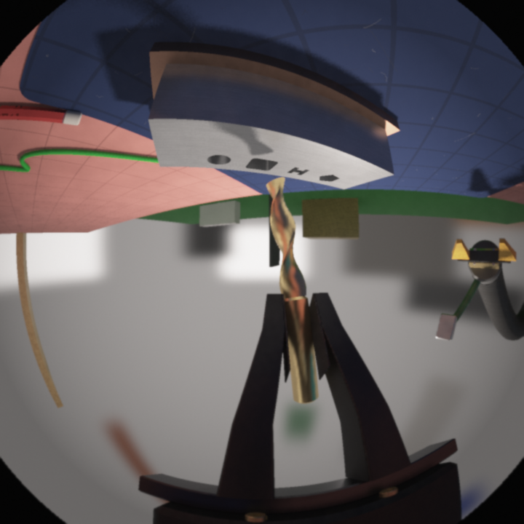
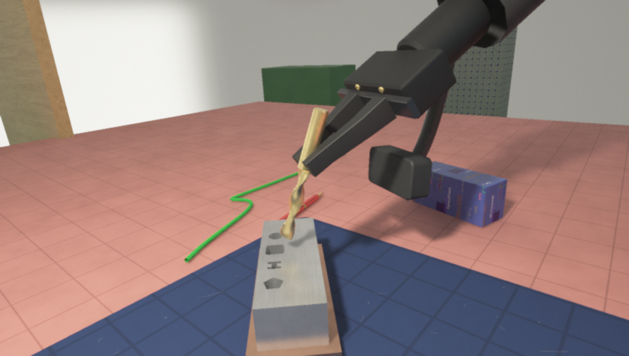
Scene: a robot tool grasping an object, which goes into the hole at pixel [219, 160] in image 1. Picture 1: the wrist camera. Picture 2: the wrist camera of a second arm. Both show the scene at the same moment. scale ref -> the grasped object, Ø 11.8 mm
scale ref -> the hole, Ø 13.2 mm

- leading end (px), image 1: [275, 182]
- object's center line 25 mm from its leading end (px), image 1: [283, 224]
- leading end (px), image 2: [285, 236]
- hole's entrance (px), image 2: [275, 235]
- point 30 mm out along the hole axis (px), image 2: [273, 205]
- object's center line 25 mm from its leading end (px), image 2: [293, 209]
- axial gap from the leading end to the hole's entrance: 14 mm
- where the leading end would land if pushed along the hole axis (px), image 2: [287, 250]
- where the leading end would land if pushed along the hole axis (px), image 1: [275, 159]
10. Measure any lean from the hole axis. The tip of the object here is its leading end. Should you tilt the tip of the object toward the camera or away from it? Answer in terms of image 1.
toward
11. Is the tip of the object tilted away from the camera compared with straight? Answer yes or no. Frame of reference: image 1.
yes
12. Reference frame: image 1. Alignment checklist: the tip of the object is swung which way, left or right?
left
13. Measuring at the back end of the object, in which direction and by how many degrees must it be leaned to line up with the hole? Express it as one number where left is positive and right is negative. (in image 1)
+6°
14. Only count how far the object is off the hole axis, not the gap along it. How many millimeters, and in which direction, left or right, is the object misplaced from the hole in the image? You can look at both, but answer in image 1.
31 mm, right
